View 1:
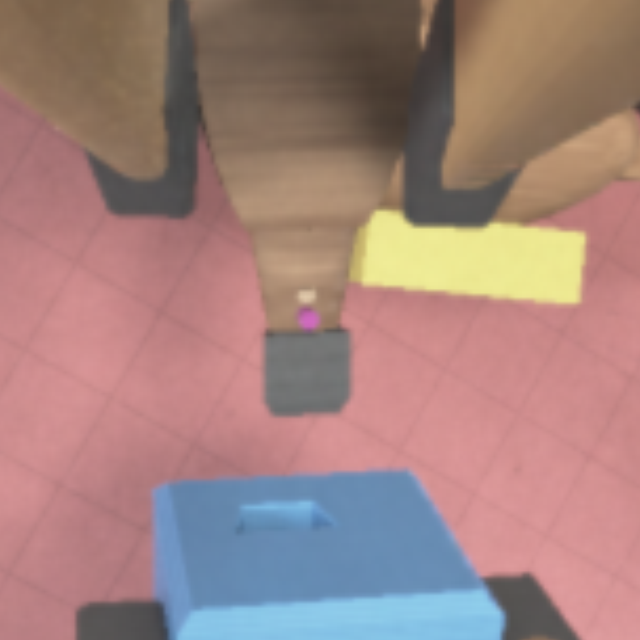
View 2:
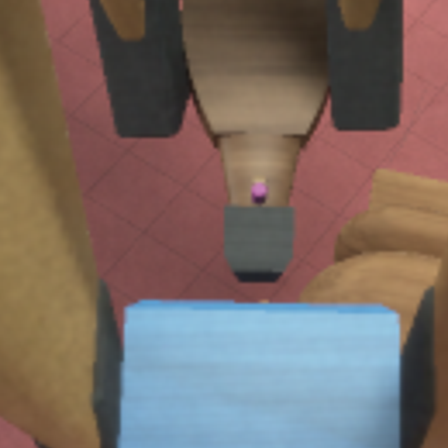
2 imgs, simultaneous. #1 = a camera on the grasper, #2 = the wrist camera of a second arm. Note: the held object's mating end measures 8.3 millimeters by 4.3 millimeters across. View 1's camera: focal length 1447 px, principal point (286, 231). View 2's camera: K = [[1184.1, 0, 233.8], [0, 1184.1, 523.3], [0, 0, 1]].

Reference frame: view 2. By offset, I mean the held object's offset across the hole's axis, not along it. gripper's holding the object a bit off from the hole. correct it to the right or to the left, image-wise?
to the left

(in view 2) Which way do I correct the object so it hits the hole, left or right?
left

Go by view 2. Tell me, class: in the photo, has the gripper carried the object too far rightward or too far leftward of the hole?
It has carried it too far rightward.
